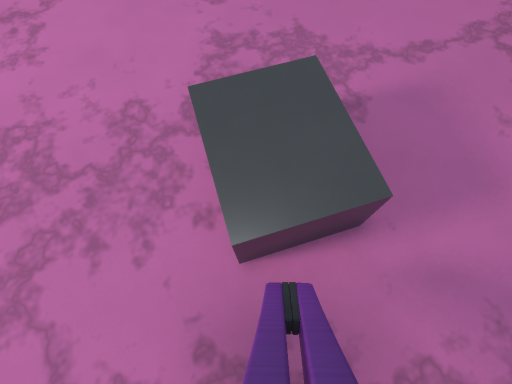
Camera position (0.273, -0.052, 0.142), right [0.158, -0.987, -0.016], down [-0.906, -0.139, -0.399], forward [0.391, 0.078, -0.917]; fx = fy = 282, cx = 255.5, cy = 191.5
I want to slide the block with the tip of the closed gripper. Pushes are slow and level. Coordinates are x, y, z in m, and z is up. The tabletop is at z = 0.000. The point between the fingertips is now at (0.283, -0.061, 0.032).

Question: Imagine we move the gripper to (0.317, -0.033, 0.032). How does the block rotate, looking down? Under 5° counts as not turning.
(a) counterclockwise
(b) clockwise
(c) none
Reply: b

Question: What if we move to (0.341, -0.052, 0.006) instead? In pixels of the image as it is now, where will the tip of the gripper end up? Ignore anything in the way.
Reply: (280, 176)
